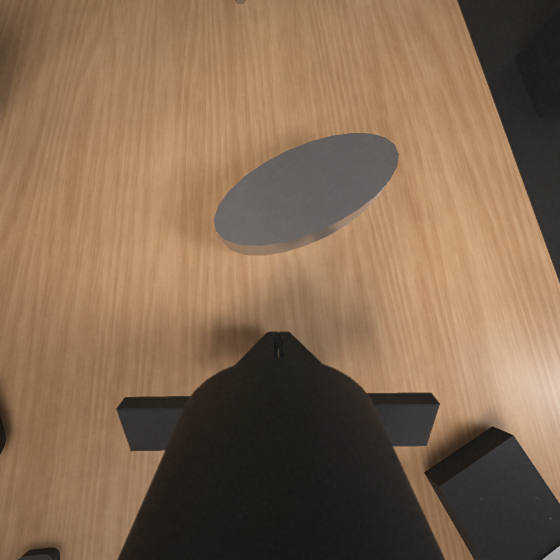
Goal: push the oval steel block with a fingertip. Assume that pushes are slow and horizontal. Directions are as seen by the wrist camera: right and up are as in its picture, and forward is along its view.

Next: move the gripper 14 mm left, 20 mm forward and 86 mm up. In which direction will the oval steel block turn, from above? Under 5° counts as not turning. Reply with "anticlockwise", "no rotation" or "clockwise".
clockwise

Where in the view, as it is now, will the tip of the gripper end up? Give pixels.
(257, 206)

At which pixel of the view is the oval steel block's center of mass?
(308, 193)

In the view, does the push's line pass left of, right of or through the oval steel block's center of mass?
Left of it
